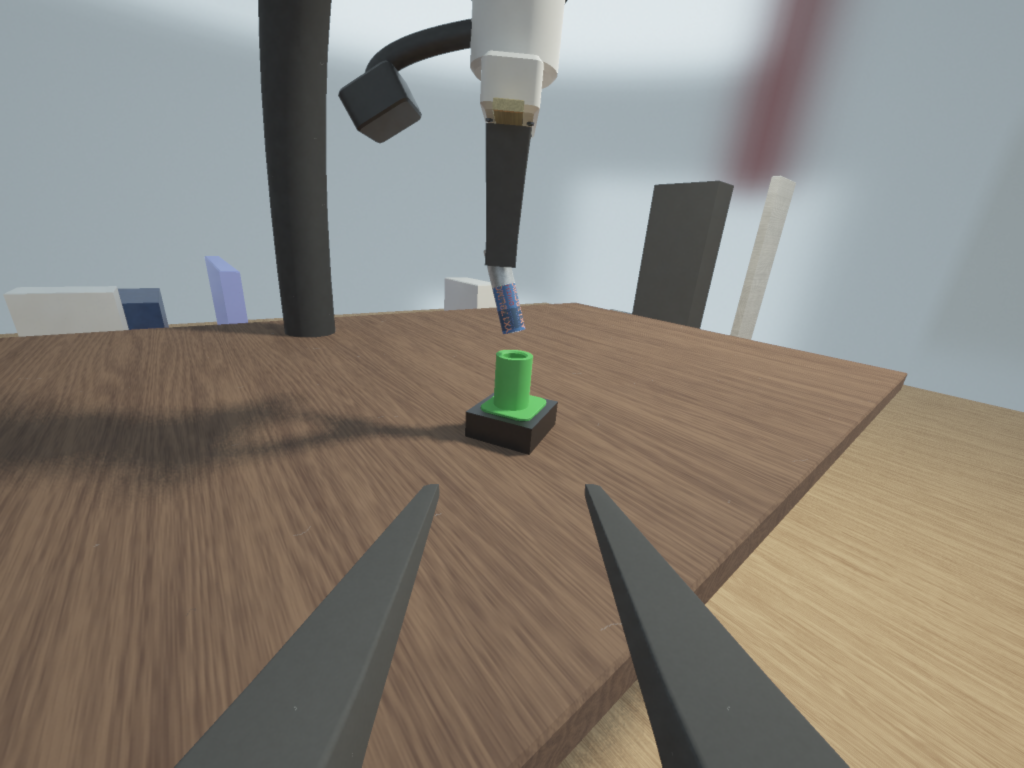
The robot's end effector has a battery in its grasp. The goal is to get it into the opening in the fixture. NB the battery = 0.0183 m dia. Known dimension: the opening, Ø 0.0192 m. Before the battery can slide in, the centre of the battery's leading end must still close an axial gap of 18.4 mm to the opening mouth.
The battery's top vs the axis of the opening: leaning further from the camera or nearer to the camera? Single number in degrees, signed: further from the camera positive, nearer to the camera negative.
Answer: 9.7
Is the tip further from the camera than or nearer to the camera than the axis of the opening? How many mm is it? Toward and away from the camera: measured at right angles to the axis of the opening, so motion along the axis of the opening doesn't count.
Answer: Unclear from this view: probably between 8.0 mm nearer and 5.0 mm further. I'd look again from closer, or from another side.
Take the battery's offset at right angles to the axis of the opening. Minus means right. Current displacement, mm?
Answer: 1.7 mm
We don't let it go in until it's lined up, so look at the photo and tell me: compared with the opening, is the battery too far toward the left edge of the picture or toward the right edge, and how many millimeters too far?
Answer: Toward the left edge, 1.7 mm
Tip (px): [514, 331]
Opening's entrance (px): [514, 354]
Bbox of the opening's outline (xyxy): [502, 351, 526, 358]
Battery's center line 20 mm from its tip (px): [508, 306]
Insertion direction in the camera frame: [-0.07, 0.94, 0.34]
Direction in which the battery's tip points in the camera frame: [0.23, 0.96, 0.17]
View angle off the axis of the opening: 74.2 degrees
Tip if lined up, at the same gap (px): [516, 332]
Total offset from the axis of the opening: 1.8 mm
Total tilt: 19.7 degrees
